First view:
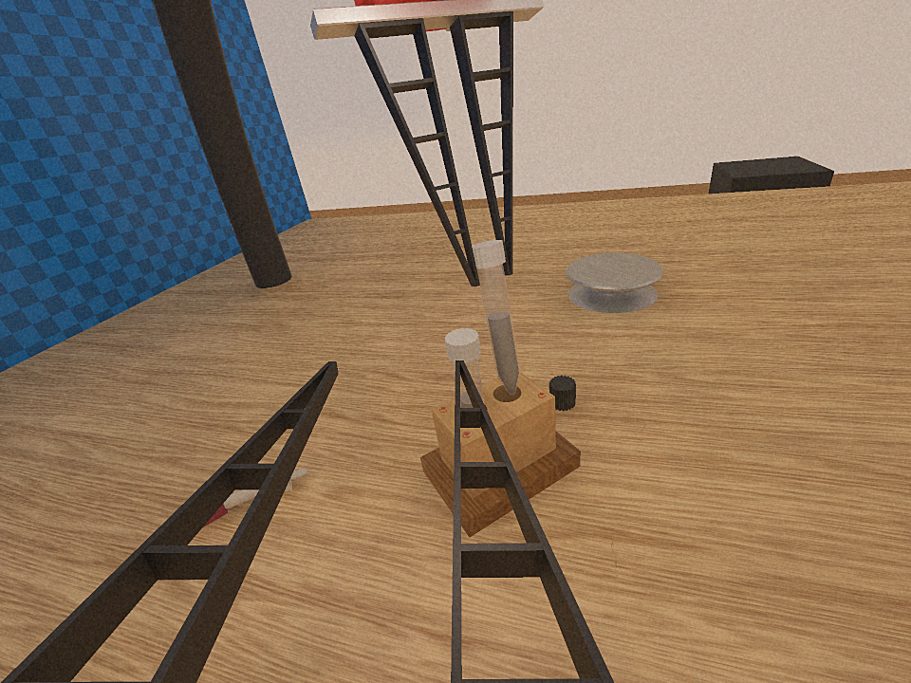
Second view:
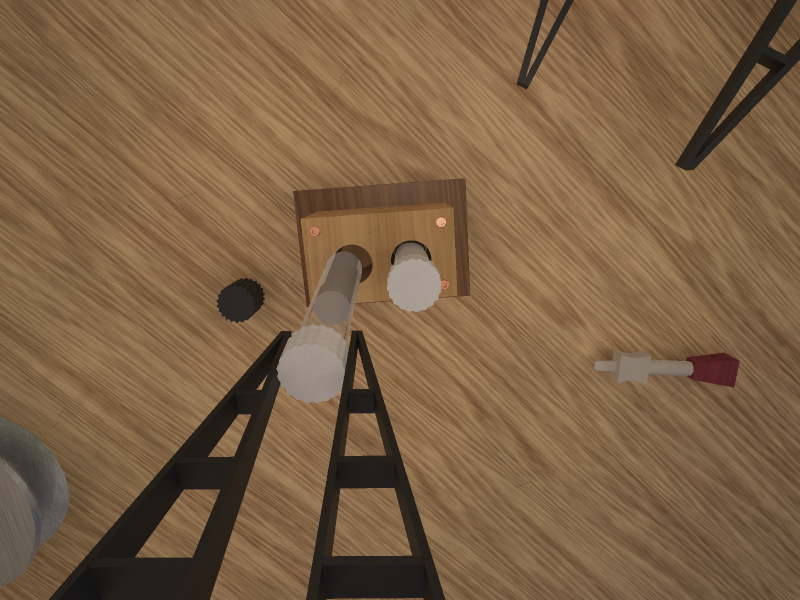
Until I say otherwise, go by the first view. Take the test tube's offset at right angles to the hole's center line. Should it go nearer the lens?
No

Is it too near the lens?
Yes

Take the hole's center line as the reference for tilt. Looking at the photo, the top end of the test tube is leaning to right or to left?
left

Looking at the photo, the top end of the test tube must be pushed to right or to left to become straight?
right

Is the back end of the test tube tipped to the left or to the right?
left

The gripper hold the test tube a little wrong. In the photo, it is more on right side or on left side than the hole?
Right side

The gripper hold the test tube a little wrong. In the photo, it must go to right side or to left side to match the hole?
Left side

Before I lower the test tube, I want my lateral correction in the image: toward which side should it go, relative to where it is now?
The left.

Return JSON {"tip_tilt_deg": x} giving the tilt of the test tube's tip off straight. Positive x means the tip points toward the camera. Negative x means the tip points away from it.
{"tip_tilt_deg": 9.1}
